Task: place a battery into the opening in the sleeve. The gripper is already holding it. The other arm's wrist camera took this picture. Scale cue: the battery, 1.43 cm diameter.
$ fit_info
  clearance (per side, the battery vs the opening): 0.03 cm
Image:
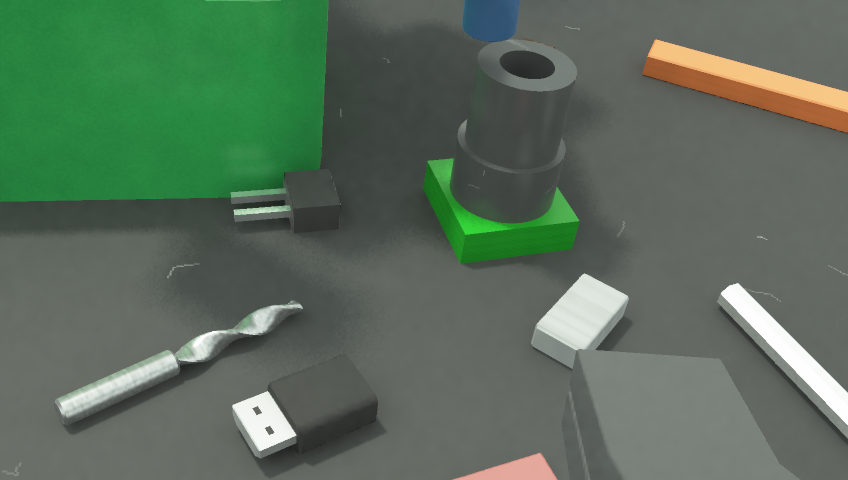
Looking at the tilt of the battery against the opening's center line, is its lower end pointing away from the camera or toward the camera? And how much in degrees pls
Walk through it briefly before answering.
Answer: If it were straight, the battery would be seen about 63° from end-on
It's seen about 59° from end-on
Its top leans 63 - 59 = 4° toward the camera, so its lower end points away from the camera
Final answer: away, 4 degrees
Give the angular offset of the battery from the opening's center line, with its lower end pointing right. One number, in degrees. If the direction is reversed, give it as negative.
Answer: +2
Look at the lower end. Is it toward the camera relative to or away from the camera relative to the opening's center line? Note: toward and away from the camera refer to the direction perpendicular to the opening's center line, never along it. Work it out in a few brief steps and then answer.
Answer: Lower end at (489, 28), opening at (527, 64)
Gap along the axis ≈ 5.7 mm
Pushed straight in, it lands at (485, 47)
Its miss has a component of 9.3 px away from the camera
Scale that way ≈ 1.82 px/mm
Offset = 9.3 / 1.82 = 5.1 mm
Final answer: away
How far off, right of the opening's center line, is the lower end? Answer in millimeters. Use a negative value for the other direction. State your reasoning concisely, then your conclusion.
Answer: Lower end at (489, 28), opening at (527, 64)
Gap along the axis ≈ 5.7 mm
Pushed straight in, it lands at (485, 47)
Its miss has a component of 43.9 px left
Scale that way ≈ 3.77 px/mm
Offset = 43.9 / 3.77 = 11.6 mm
Final answer: -11.6
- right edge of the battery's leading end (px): (515, 32)
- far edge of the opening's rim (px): (529, 51)
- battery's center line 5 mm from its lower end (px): (491, 11)
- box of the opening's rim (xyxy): [499, 50, 555, 79]
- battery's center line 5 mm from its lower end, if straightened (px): (492, 11)
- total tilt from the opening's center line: 5 degrees
